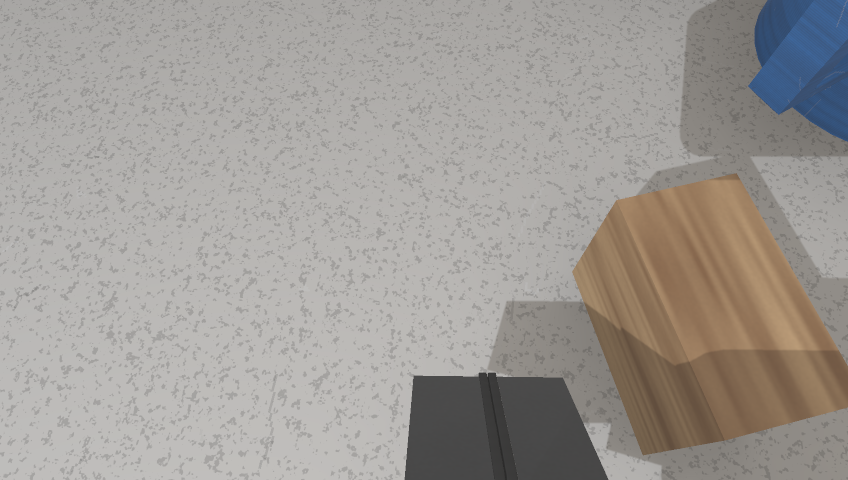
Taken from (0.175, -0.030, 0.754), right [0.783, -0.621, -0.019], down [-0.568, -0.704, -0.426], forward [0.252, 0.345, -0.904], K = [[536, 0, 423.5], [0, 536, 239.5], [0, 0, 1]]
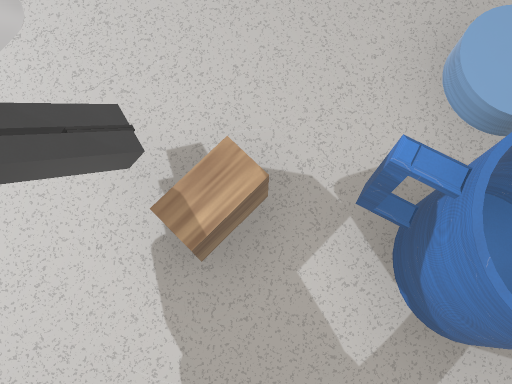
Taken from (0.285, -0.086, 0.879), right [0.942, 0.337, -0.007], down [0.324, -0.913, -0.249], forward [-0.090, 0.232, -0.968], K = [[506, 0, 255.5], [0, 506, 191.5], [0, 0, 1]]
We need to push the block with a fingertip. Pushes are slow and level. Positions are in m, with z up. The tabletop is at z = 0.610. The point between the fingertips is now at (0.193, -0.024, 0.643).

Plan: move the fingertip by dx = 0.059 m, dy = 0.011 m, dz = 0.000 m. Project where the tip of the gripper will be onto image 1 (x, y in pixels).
(644, 202)

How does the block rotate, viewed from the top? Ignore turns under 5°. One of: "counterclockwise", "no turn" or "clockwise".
clockwise
